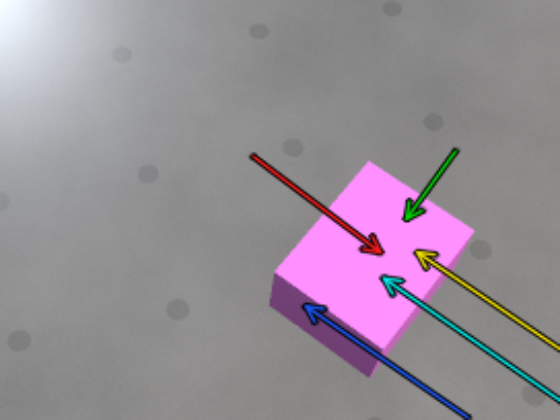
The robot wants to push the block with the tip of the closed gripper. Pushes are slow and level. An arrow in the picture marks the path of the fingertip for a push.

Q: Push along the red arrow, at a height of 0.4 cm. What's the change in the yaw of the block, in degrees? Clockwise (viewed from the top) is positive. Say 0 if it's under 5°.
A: 22
